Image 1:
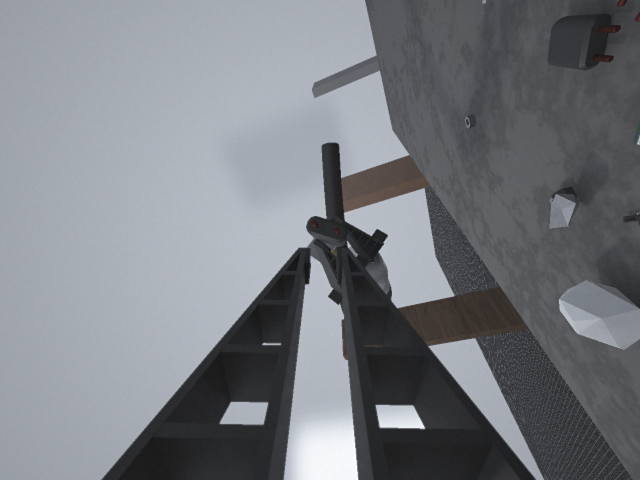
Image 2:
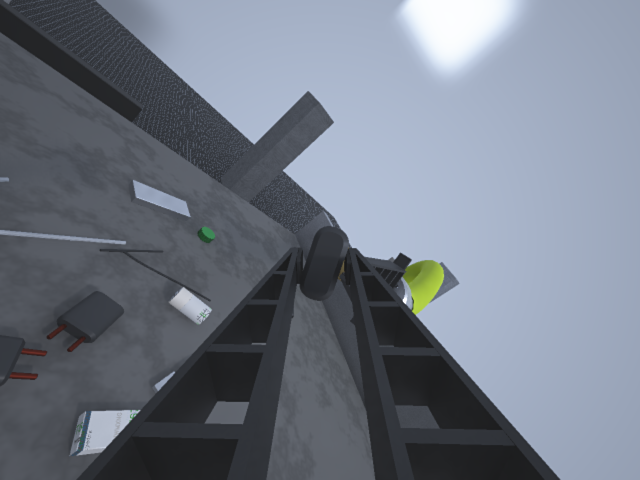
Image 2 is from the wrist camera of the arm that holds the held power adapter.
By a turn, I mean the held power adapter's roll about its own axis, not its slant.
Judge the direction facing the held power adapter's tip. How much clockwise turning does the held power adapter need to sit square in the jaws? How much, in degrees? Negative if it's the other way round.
18

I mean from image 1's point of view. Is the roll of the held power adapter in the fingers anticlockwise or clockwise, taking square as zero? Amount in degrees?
18° anticlockwise
